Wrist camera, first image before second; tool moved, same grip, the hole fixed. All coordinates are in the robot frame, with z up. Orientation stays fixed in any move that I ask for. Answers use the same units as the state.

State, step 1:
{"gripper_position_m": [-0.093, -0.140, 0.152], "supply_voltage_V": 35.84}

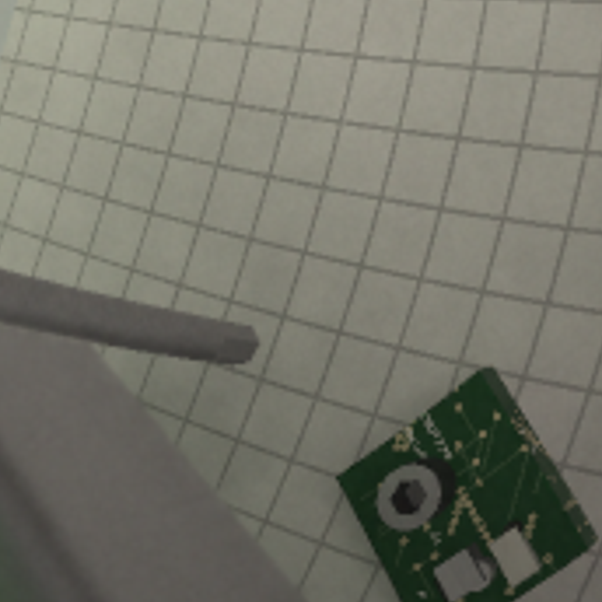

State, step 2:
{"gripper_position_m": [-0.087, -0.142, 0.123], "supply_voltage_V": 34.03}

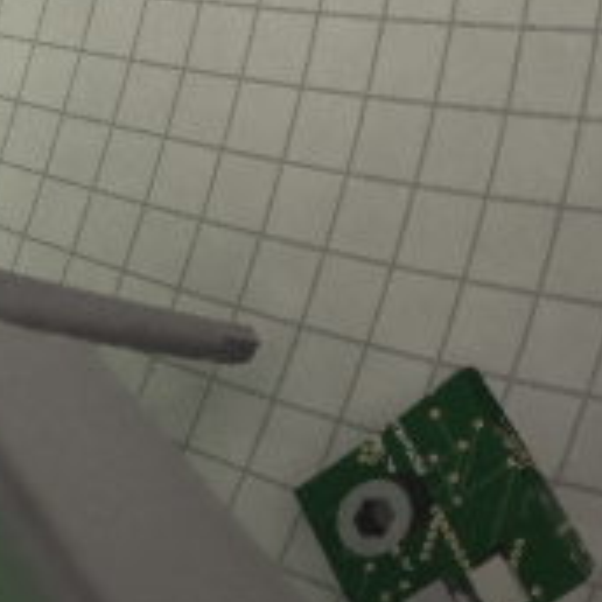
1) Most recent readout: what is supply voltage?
34.03 V

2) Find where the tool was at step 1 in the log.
[-0.093, -0.140, 0.152]

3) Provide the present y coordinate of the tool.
-0.142
